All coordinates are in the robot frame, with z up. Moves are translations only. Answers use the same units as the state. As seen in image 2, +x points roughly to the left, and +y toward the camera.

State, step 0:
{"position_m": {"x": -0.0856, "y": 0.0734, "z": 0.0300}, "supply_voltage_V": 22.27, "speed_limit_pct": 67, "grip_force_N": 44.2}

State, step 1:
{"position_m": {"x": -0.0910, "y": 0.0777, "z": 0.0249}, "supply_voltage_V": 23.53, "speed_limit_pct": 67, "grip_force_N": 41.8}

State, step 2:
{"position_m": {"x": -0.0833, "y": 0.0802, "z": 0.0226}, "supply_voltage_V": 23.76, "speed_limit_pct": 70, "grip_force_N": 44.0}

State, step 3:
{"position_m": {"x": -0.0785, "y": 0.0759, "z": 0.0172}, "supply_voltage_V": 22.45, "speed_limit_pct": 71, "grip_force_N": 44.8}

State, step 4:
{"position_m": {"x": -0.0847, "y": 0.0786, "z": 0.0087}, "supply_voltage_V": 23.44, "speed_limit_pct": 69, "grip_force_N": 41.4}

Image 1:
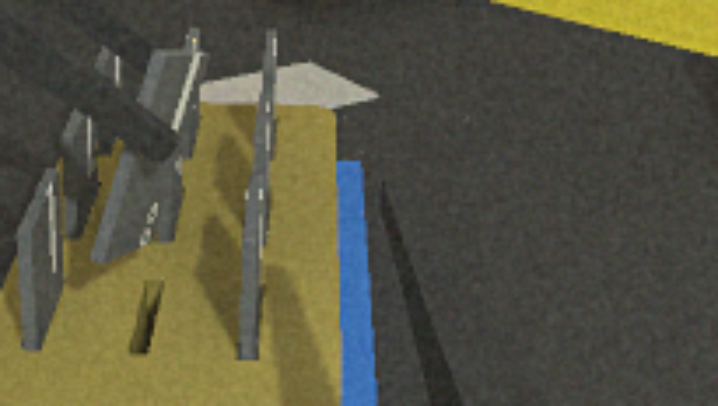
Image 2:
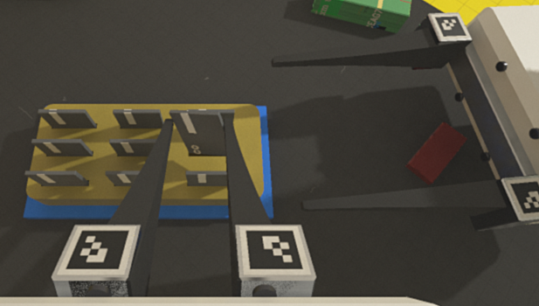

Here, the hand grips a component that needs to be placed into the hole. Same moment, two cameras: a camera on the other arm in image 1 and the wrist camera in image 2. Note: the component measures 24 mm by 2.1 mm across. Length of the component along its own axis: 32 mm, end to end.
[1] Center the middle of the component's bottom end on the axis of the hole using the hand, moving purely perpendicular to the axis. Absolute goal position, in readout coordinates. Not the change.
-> {"x": -0.0851, "y": 0.0750, "z": 0.0087}

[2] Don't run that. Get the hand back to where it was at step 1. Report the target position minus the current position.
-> {"x": -0.0063, "y": -0.0009, "z": 0.0162}
